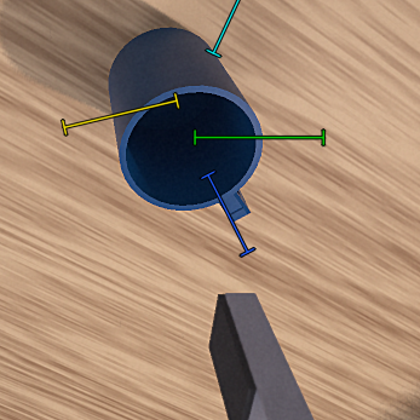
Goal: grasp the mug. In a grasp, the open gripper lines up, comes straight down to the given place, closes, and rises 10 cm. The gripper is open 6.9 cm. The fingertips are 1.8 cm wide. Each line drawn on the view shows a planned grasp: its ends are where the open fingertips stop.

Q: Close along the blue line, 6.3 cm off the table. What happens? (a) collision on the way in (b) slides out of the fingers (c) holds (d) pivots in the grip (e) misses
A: a
